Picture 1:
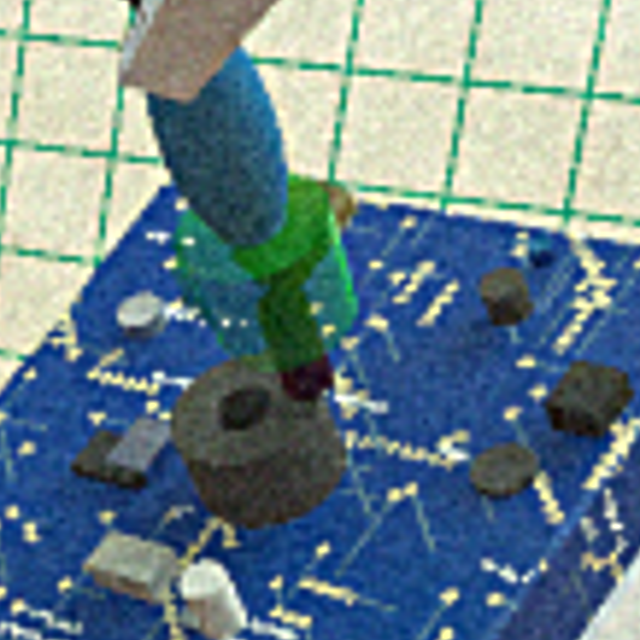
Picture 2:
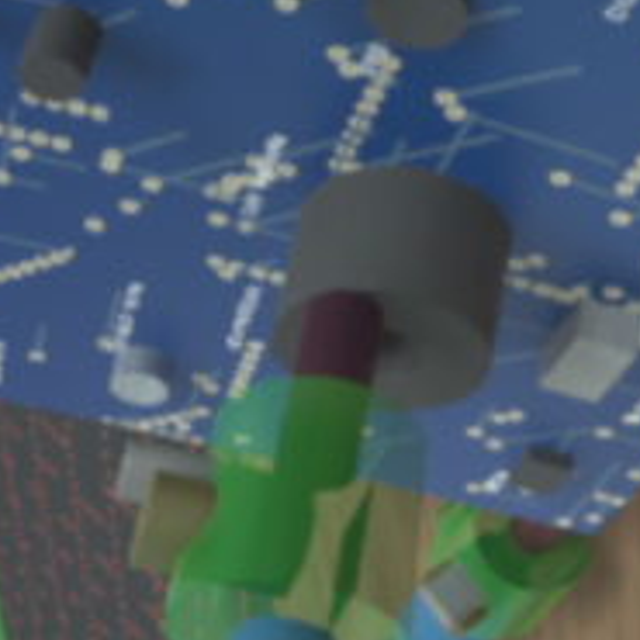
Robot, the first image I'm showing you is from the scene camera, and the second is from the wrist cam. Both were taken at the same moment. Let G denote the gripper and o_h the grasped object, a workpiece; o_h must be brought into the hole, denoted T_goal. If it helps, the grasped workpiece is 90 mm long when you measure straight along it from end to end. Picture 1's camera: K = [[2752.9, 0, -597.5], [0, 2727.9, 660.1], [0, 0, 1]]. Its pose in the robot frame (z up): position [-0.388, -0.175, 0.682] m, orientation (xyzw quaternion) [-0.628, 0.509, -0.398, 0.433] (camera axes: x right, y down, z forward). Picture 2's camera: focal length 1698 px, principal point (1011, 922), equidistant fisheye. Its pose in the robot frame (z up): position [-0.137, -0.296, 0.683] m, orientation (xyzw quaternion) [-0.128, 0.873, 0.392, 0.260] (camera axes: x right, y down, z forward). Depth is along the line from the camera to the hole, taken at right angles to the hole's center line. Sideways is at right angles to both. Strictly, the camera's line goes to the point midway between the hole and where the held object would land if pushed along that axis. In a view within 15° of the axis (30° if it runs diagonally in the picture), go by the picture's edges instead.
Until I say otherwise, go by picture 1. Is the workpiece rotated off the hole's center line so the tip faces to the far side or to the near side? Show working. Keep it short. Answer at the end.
If it were straight, the workpiece would be seen about 46° from end-on
It's seen about 44° from end-on
Its rear end leans 46 - 44 = 2° to the near side, so its tip points to the far side
Final answer: Far side

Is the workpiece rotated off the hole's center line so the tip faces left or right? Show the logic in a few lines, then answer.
Tip at (309, 383)
30 mm back along its center line: (249, 219)
If it were straight, that would be at (238, 219)
The difference has a component of 9.6 px right
At about 8.83 px/mm, that's 9.6 / 8.83 = 1.1 mm
Its rear end leans asin(1.1 / 30) = 2° that way, so its tip points left
Final answer: Left

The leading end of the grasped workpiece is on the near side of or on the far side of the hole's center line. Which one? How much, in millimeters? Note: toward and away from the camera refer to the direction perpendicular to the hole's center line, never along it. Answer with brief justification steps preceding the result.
Picture 1: tip at (309, 383), hole at (243, 408)
Picture 2: tip at (345, 312), hole at (380, 353)
Let g be the gap along the axis, d the offset away from picture 1's camera, and s the offset to the right in picture 1
s ≈ 8.6 mm
In picture 1 it looks -0.5 mm out along the axis: 0.72 g + 0.69 d - 0.01 s = -0.5
In picture 2 it looks -3.5 mm across the axis (right is positive): -0.79 d - 0.62 s = -3.5
Solving: g = 1.6 mm, d = -2.3 mm
Final answer: Near side, 2.3 mm
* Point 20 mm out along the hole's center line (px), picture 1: (194, 303)
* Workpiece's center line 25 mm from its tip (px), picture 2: (294, 589)
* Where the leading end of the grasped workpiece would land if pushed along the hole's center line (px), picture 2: (349, 295)
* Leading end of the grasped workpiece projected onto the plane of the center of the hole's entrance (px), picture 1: (313, 392)

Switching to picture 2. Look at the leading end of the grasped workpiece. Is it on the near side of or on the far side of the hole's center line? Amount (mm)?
Near side, 8.2 mm

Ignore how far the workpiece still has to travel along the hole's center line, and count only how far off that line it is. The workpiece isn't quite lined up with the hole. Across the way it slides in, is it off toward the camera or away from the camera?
toward
